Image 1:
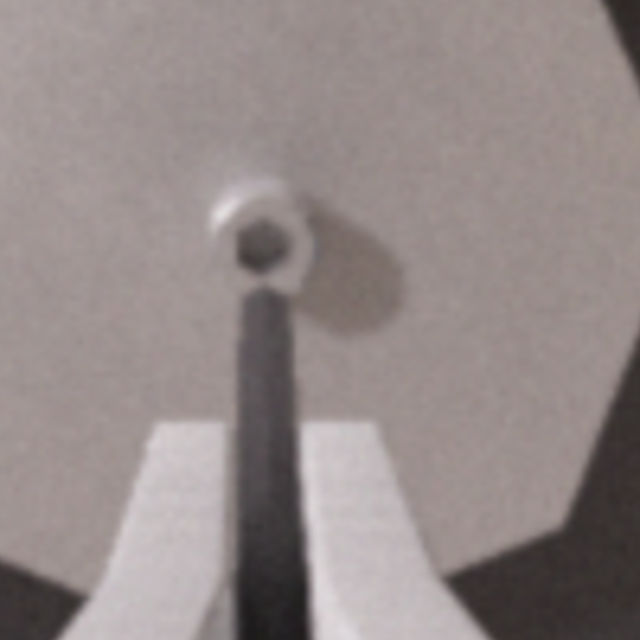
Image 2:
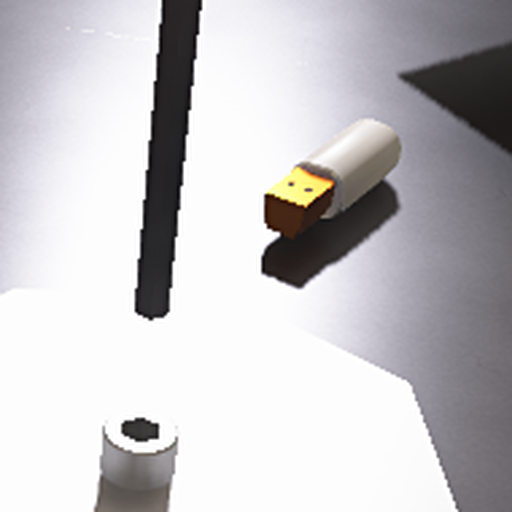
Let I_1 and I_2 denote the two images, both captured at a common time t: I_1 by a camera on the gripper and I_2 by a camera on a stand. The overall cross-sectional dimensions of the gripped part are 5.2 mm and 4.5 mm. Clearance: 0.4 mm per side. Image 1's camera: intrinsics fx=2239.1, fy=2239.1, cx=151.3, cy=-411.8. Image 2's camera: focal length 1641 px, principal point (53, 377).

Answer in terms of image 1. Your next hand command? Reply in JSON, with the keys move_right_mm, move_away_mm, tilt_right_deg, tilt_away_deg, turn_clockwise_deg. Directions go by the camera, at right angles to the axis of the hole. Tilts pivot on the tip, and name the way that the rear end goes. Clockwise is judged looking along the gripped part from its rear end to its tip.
{"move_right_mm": 0.0, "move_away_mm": -0.3, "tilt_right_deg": 0, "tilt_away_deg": 0, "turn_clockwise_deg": 0}
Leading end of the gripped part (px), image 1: (265, 312)
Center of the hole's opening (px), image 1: (263, 247)
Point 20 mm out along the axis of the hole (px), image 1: (265, 312)
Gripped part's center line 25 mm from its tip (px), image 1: (267, 414)
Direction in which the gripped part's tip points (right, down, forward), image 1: [0.04, 0.02, 1.00]
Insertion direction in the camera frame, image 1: [0.04, 0.01, 1.00]
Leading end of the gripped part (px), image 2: (151, 311)
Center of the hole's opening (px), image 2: (141, 429)
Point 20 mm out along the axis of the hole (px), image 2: (153, 304)
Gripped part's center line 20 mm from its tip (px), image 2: (164, 171)
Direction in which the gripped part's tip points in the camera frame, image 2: [-0.05, 0.81, 0.58]
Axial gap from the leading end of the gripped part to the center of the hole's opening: 19.0 mm
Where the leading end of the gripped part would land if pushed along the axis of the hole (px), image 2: (139, 430)
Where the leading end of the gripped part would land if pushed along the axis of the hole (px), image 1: (263, 250)
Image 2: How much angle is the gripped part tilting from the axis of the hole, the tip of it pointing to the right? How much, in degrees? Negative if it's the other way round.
0
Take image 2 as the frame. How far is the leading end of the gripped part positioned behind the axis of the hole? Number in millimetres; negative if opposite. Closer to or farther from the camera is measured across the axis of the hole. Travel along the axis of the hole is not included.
-0.2
